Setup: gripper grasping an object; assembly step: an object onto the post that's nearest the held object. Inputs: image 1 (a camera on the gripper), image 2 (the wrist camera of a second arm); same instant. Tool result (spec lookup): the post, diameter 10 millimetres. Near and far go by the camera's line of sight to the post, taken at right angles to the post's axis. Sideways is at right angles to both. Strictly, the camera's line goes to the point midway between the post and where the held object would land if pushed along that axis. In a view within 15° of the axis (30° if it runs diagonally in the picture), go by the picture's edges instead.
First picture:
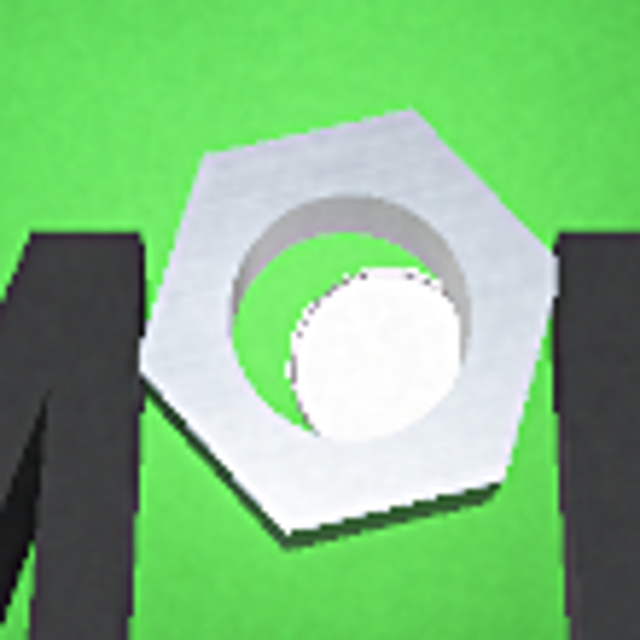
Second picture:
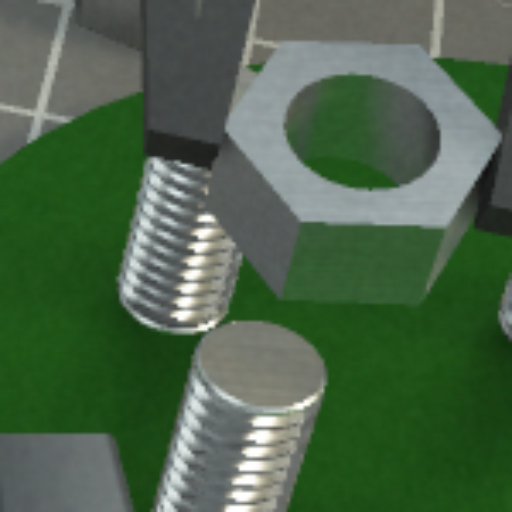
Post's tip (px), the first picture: (386, 367)
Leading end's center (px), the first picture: (346, 347)
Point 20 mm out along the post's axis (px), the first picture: (392, 370)
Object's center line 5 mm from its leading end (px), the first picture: (348, 328)
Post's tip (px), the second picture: (261, 363)
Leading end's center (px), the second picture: (338, 213)
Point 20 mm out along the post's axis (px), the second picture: (323, 156)
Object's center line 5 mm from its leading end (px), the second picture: (352, 165)
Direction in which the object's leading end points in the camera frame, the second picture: [0.02, 0.60, 0.80]
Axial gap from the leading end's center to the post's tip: 16.2 mm
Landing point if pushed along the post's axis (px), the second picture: (287, 378)
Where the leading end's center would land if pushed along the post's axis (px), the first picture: (346, 348)
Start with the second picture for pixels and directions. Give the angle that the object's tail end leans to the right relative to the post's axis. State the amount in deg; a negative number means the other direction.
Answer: -0.7
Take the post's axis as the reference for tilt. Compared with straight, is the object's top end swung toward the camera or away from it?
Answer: The top end is swung toward the camera.
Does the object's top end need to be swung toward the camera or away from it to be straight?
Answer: The top end needs to be swung away from the camera.
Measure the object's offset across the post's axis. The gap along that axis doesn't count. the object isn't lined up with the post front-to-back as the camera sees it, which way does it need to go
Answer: back, away from the camera
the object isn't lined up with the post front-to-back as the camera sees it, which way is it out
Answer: forward, toward the camera
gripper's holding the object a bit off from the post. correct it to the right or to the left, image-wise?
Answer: to the left
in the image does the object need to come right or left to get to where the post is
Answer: left
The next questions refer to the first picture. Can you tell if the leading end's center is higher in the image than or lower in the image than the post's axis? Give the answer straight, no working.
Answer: Higher
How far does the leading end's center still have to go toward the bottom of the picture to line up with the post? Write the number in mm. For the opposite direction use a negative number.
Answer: 1.0
